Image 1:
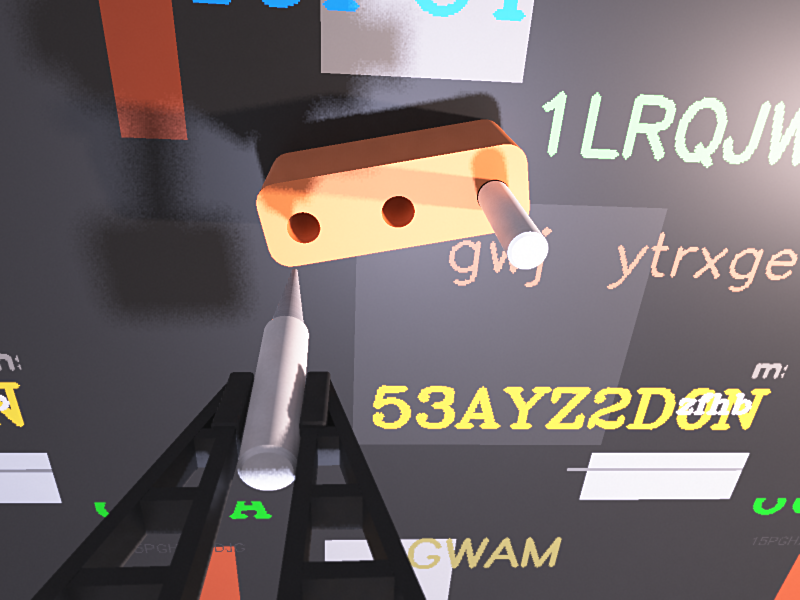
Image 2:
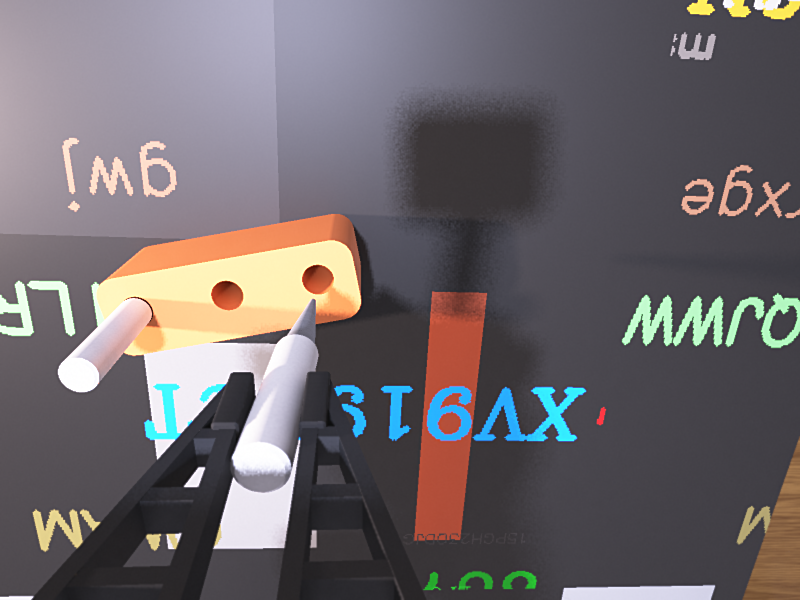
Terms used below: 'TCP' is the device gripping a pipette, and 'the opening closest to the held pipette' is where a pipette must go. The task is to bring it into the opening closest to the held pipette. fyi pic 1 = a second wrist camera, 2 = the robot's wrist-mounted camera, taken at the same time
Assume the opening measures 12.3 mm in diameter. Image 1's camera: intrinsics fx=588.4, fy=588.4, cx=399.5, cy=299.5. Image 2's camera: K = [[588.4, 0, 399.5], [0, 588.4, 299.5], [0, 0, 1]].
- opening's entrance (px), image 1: [303, 227]
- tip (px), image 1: [294, 271]
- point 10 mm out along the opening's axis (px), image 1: [301, 238]
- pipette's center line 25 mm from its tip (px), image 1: [289, 308]
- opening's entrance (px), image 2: [318, 279]
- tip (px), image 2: [313, 301]
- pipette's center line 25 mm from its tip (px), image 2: [303, 332]
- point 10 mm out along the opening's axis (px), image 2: [316, 288]
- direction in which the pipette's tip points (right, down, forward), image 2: [-0.02, -0.37, 0.93]
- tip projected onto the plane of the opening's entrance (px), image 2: [319, 271]
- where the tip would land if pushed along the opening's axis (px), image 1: [302, 236]
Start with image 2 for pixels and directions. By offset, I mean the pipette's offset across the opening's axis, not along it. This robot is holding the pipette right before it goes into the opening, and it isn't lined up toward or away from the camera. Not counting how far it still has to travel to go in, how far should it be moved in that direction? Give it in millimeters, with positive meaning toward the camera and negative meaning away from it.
-3.3 mm
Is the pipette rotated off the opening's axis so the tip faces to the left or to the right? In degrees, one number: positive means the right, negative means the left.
+2
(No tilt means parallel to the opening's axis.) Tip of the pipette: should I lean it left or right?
Left.
